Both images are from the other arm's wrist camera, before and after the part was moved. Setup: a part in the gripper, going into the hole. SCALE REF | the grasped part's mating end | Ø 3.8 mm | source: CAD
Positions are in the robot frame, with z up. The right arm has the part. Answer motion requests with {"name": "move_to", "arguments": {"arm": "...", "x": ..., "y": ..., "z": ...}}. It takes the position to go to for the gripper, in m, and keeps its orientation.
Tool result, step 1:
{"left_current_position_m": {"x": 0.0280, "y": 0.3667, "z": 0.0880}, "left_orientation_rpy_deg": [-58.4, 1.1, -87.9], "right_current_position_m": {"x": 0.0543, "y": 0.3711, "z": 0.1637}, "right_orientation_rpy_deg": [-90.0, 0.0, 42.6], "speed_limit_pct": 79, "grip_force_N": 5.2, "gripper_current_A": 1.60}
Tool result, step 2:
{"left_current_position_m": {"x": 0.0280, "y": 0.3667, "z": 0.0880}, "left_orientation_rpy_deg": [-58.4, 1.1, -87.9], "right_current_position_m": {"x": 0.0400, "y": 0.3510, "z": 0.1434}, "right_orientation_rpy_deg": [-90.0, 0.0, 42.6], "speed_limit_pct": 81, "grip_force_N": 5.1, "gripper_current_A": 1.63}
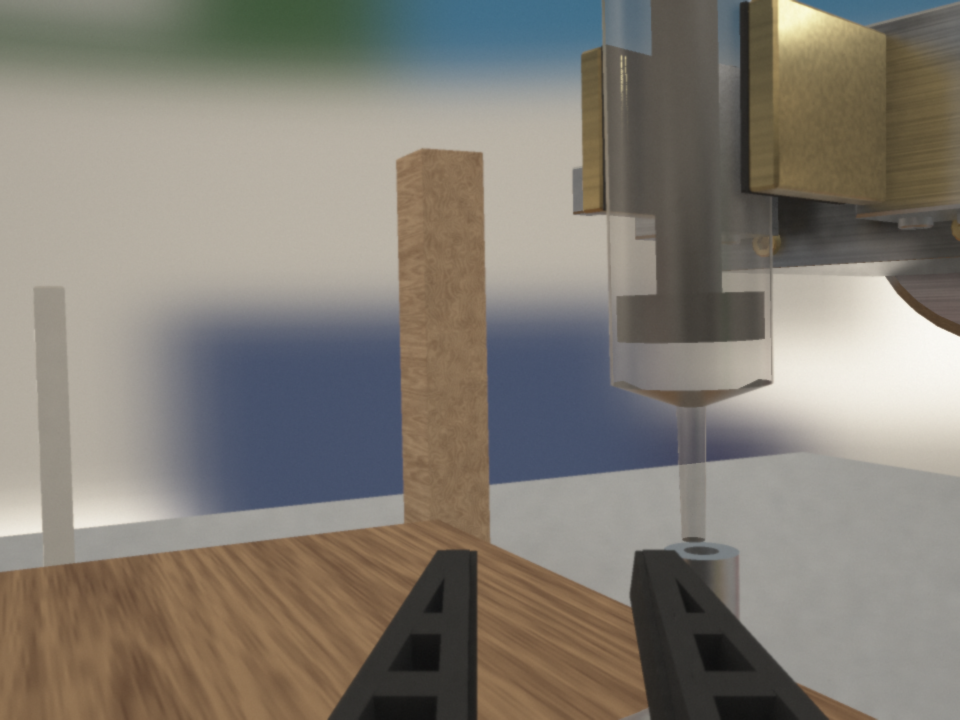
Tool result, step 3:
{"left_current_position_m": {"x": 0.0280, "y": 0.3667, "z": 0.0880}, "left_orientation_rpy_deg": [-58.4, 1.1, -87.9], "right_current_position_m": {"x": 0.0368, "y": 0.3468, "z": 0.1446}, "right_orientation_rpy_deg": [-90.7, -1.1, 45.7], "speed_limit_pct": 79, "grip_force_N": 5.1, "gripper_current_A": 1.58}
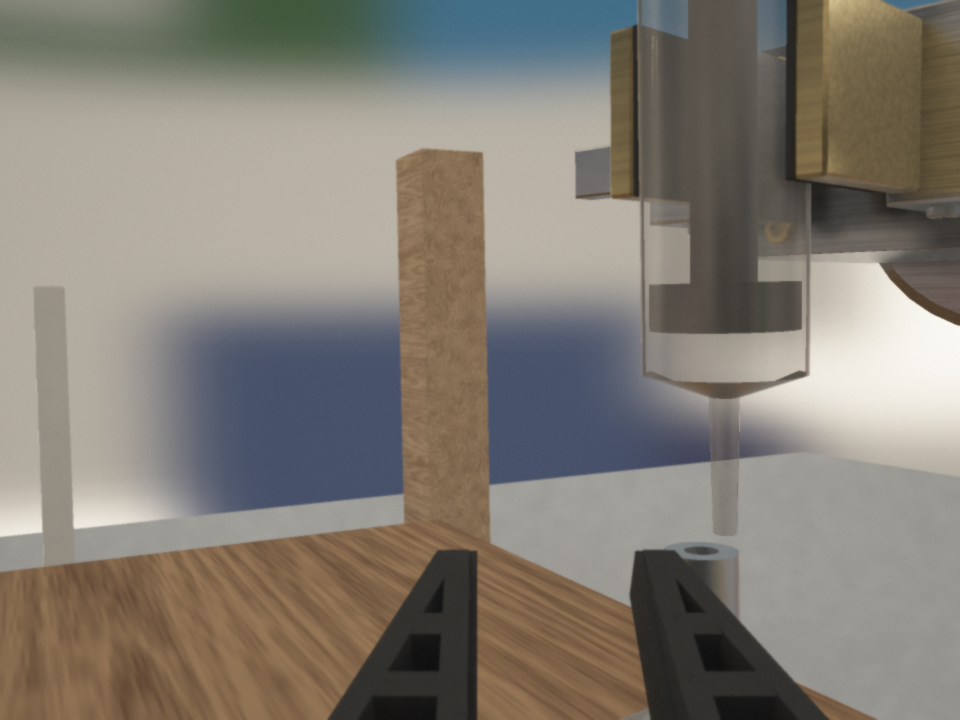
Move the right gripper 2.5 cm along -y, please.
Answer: {"name": "move_to", "arguments": {"arm": "right", "x": 0.0368, "y": 0.3218, "z": 0.1446}}

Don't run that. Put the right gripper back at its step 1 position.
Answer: {"name": "move_to", "arguments": {"arm": "right", "x": 0.0543, "y": 0.3711, "z": 0.1637}}
